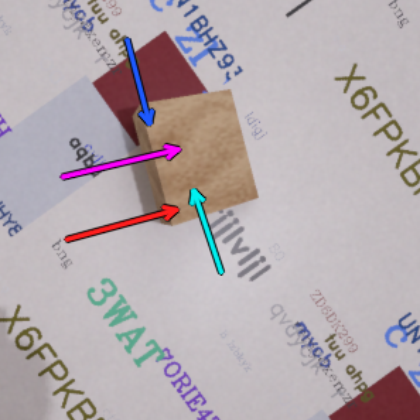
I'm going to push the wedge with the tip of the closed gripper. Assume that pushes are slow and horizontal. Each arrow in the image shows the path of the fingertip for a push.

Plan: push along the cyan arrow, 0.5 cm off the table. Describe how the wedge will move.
It slides along with almost no turn.

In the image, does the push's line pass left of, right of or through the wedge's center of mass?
Through it

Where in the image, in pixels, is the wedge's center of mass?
(186, 158)

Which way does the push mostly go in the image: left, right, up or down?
up

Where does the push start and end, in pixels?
From (221, 272) to (193, 191)
